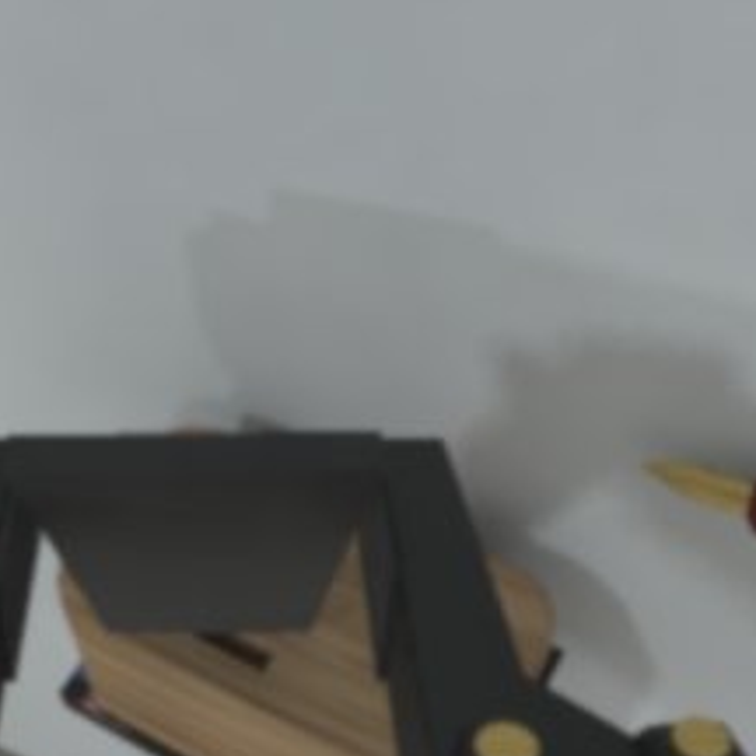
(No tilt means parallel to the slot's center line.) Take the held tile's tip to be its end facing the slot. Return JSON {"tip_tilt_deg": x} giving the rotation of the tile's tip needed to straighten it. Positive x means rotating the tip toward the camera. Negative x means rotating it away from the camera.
{"tip_tilt_deg": 18}
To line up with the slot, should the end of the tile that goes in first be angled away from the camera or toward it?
toward
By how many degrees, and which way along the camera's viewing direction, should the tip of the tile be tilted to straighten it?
18° toward the camera
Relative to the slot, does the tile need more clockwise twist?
Yes.
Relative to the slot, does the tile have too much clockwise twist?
No.
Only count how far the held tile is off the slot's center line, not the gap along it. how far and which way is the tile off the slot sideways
4.1 mm right
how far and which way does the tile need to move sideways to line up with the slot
4.1 mm left
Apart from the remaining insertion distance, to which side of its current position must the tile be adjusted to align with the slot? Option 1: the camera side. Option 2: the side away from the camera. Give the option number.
2
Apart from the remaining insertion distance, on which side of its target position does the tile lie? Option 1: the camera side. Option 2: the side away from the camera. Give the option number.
1
